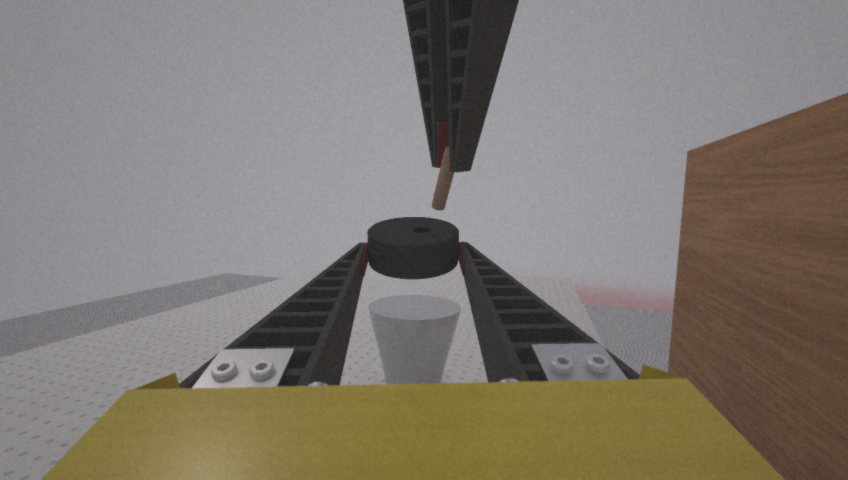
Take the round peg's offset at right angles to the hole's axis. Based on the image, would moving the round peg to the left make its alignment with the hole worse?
No
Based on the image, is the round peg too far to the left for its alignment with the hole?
No
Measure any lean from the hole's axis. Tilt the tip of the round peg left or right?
Right
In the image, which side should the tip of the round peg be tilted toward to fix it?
Right
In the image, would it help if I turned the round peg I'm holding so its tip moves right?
Yes
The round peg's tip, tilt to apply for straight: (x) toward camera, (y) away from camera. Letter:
x
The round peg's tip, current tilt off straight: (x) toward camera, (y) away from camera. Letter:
y
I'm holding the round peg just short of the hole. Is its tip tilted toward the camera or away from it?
Away from the camera.
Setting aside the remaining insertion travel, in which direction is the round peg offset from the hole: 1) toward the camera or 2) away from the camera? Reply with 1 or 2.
2
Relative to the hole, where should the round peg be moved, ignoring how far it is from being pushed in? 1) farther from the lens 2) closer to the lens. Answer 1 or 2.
2
